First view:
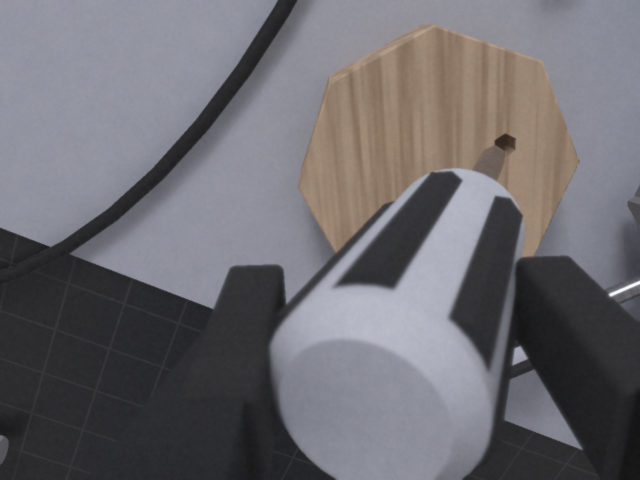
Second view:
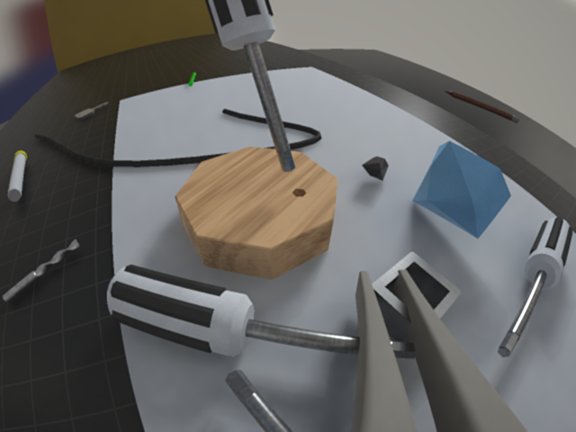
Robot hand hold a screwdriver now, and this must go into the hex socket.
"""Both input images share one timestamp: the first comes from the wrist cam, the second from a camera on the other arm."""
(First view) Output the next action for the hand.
Swing the screwdriver's rear end 22 degrees to the right, pivoting on its tip. Twist it 3 degrees anticlockwise, as seen from its rear end. Shift the screwdriver 0.0062 m to the right and 0.0008 m toward the top of the picture. Then slide it straight in.
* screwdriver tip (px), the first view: [494, 156]
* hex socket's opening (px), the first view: [504, 145]
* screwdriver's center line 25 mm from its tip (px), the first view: [482, 178]
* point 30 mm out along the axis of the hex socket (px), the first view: [541, 170]
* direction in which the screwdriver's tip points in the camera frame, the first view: [0.38, -0.34, 0.86]
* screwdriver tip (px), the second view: [289, 169]
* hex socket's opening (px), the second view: [299, 192]
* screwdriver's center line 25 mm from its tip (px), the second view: [274, 119]
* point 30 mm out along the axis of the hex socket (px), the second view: [302, 137]
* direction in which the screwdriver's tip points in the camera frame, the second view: [0.27, 0.85, 0.46]
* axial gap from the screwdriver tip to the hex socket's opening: 0.0110 m
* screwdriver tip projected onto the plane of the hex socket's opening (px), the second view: [288, 188]
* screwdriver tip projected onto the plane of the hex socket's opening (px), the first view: [483, 148]
